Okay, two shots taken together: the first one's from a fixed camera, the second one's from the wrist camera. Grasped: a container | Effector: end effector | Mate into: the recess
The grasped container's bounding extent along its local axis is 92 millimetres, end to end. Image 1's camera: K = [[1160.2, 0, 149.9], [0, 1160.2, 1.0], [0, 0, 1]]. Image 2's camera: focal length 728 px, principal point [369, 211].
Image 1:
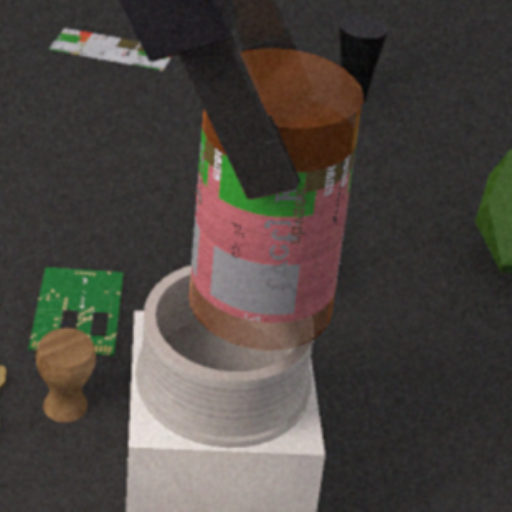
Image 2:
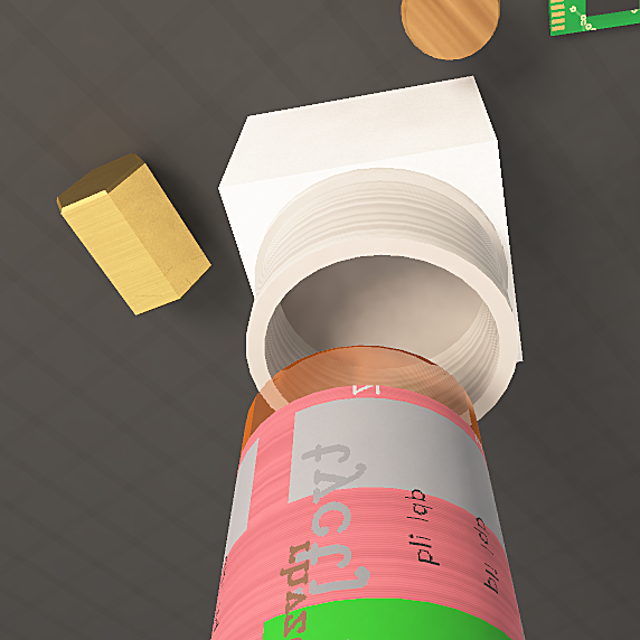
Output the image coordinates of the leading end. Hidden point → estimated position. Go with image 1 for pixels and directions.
[259, 305]
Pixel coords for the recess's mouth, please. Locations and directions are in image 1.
[228, 317]
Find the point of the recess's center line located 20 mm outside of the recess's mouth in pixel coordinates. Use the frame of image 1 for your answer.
[232, 275]
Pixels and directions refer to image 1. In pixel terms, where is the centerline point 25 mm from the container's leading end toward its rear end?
[266, 248]
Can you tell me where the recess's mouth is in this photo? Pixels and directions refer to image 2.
[381, 354]
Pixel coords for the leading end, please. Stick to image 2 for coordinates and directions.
[361, 429]
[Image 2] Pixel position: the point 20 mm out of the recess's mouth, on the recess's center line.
[382, 417]
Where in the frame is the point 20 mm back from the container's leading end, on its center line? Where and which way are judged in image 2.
[363, 504]
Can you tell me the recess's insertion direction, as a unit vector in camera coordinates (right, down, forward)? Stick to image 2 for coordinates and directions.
[0.01, -0.48, 0.88]
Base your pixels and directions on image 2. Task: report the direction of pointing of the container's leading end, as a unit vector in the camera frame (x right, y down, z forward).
[-0.03, -0.48, 0.88]
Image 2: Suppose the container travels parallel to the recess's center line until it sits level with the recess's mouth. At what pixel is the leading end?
[362, 390]
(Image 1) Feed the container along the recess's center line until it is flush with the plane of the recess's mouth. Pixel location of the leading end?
[257, 331]
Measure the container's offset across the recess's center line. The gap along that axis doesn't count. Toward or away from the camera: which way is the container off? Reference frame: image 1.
Toward the camera
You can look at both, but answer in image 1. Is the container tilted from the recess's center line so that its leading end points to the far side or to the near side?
Near side
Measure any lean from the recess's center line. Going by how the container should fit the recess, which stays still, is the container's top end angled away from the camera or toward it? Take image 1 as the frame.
The top end is angled 2 degrees away from the camera.
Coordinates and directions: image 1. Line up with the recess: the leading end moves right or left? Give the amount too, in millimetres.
Left, 11 mm
